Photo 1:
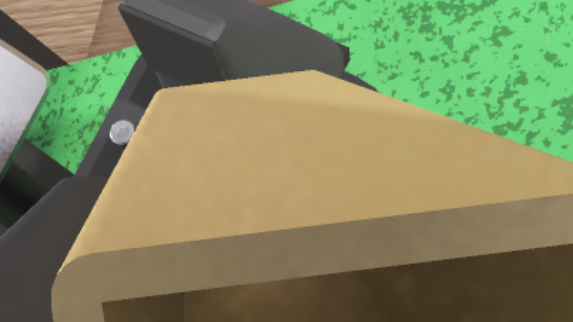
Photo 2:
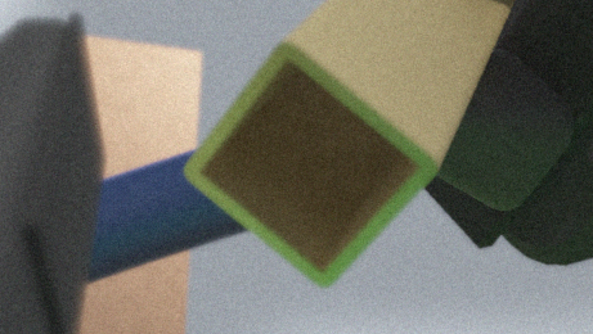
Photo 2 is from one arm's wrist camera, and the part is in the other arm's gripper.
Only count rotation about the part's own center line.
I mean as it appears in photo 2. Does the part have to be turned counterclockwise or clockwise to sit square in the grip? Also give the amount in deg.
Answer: Counterclockwise, 7 deg

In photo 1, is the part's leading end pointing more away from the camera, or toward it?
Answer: Away

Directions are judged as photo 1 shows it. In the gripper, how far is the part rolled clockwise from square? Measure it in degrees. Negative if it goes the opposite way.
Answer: -7

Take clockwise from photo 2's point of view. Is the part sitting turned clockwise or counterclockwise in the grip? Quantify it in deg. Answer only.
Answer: Clockwise, 7 deg

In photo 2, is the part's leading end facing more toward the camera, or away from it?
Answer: Toward

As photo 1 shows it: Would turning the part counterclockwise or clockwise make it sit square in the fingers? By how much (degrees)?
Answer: Clockwise, 7 deg
